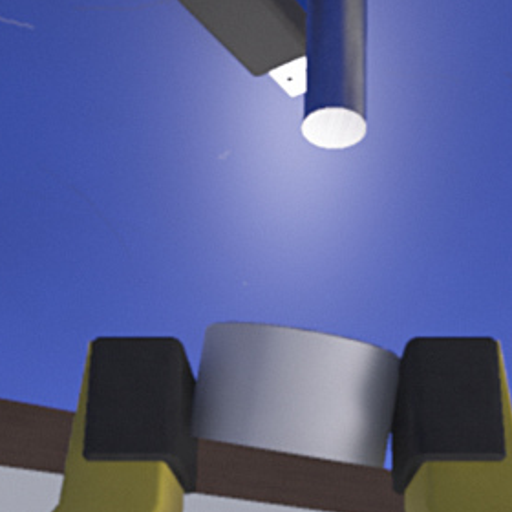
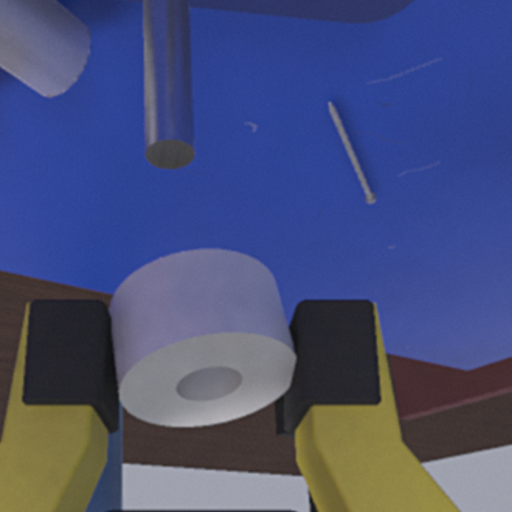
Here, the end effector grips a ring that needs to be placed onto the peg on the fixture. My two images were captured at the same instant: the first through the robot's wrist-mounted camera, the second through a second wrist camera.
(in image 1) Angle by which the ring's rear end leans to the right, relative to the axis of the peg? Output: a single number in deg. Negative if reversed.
-8
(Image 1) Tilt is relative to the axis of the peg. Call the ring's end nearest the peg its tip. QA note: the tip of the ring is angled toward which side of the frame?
Right
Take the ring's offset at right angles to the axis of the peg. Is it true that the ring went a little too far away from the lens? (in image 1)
Yes
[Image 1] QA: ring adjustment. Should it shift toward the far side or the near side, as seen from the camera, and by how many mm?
Near side, 3.8 mm
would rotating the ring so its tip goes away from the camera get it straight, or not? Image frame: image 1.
yes
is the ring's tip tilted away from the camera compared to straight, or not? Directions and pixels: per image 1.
no
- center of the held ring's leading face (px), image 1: (303, 343)
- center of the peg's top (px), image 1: (334, 128)
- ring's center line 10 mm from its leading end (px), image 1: (290, 422)
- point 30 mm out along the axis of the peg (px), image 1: (329, 344)
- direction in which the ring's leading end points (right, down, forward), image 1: [0.16, -0.99, 0.04]
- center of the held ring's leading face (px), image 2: (193, 304)
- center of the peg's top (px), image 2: (170, 154)
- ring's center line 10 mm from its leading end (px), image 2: (204, 361)
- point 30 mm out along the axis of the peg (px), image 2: (174, 323)
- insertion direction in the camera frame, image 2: [-0.03, -0.95, 0.30]
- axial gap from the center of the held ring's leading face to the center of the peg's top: 28.5 mm
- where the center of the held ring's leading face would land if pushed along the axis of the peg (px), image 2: (188, 139)
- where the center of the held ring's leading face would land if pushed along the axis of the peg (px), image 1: (310, 145)
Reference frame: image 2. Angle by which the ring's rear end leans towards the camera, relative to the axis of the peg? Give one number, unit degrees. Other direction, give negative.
13
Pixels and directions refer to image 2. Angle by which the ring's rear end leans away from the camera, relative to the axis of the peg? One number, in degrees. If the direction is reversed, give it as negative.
-13
